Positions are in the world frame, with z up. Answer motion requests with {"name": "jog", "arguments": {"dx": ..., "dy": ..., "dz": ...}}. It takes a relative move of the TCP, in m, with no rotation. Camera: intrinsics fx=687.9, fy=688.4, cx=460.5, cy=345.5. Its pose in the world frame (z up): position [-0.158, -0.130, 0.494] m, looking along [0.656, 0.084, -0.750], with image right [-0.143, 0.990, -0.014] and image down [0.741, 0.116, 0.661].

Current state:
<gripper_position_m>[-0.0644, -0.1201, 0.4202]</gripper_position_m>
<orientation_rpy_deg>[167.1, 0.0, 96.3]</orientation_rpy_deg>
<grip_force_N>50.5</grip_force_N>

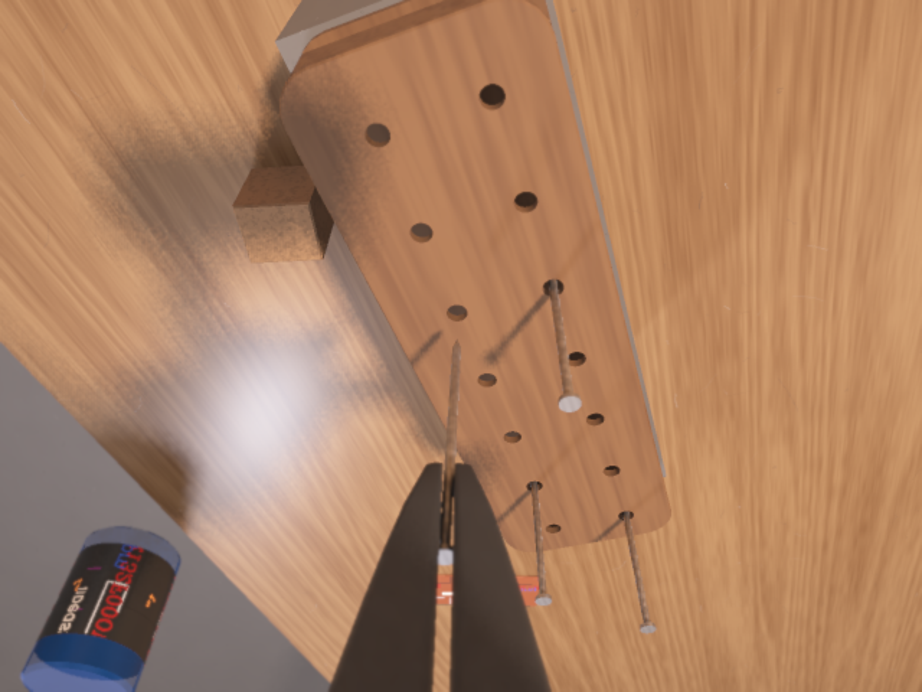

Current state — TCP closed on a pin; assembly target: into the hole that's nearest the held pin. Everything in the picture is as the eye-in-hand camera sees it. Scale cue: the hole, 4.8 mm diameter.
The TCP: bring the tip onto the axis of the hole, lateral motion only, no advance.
{"name": "jog", "arguments": {"dx": 0.0010, "dy": -0.0001, "dz": 0.0000}}
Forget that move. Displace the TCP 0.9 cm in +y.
{"name": "jog", "arguments": {"dx": 0.0000, "dy": 0.0090, "dz": 0.0000}}
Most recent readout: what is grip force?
50.5 N
